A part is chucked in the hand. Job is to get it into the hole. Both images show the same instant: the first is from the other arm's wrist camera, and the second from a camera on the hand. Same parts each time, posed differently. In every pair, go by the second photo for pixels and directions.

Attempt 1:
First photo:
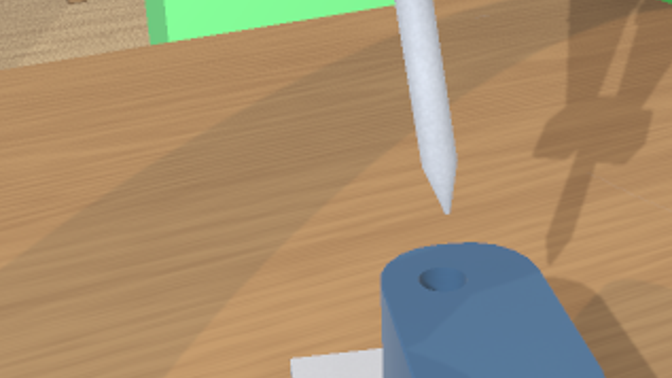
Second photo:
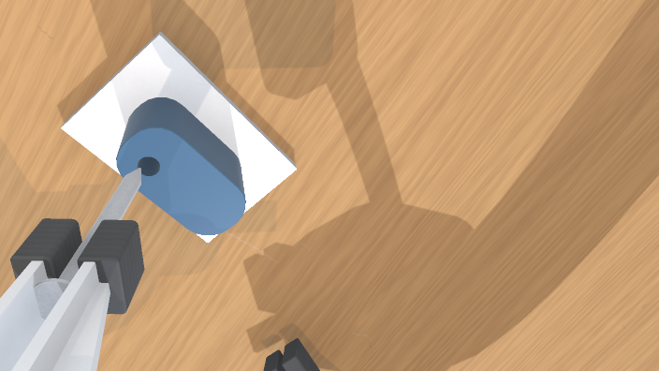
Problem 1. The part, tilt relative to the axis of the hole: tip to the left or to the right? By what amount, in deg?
Right, 10°
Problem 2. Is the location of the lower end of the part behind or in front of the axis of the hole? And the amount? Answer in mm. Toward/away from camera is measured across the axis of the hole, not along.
In front, 3.9 mm
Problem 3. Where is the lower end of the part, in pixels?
(140, 168)

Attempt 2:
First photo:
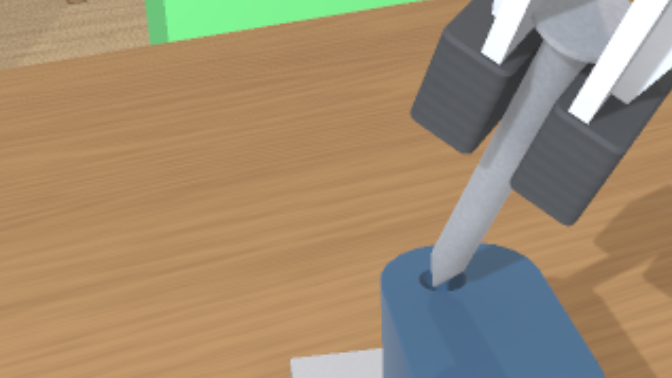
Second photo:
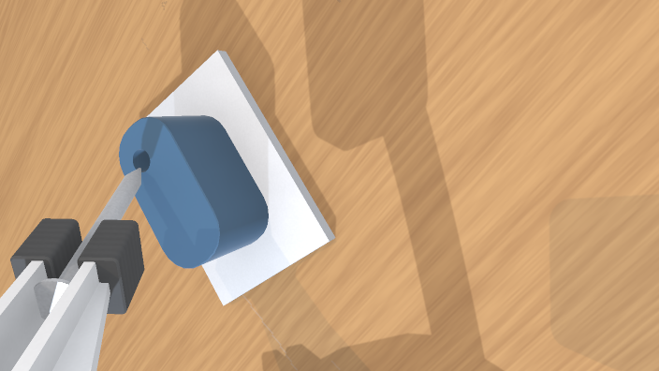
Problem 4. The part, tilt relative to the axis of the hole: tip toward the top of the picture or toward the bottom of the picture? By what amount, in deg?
Up, 25°
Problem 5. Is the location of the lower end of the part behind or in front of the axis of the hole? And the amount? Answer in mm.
Behind, 0.7 mm
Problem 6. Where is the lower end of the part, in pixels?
(140, 168)

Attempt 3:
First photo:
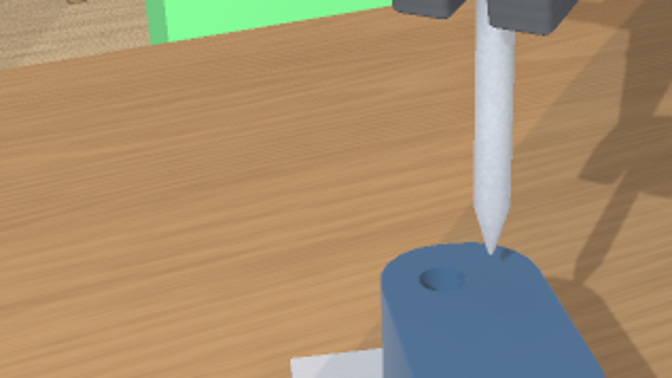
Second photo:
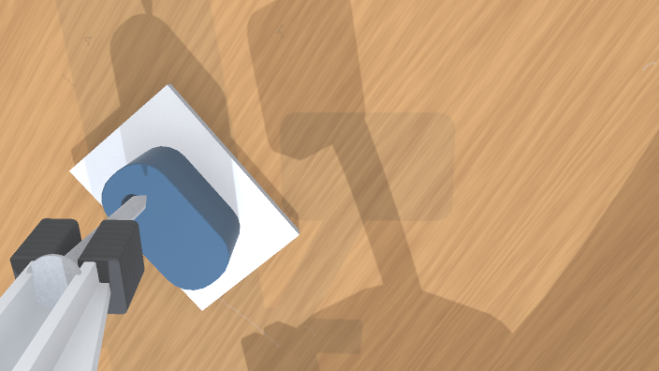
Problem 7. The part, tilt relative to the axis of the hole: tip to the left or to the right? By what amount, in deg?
0°
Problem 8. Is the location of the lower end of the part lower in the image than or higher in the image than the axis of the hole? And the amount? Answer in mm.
Higher, 4.6 mm
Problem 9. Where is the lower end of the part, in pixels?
(145, 196)
